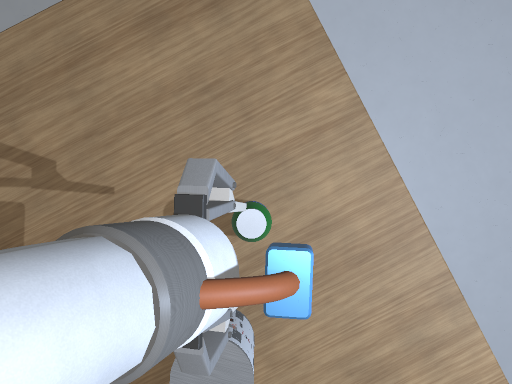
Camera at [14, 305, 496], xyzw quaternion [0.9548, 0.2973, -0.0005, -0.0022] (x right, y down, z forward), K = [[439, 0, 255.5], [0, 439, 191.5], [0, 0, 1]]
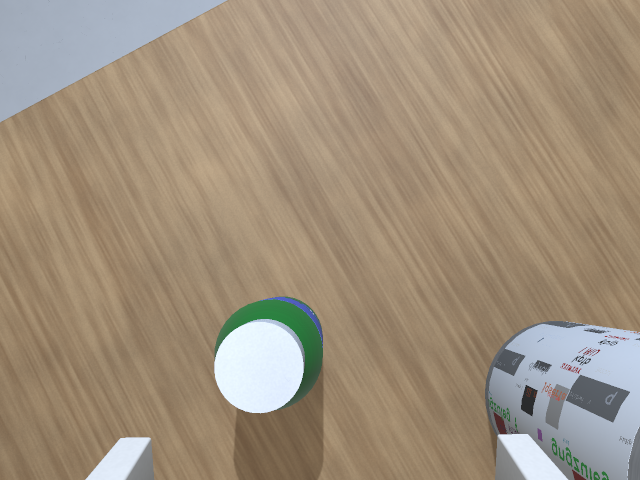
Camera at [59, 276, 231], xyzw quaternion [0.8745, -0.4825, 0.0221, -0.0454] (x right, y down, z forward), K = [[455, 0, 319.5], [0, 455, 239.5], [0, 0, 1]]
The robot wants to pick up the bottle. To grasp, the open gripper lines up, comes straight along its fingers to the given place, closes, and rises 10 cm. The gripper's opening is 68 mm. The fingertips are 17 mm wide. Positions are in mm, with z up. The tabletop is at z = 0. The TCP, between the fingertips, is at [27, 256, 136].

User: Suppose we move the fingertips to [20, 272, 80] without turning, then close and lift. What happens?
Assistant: It's held firmly, and lifts cleanly.

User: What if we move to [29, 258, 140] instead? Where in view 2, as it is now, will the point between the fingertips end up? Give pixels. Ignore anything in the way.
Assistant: [317, 465]

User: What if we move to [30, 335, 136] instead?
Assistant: [11, 249]
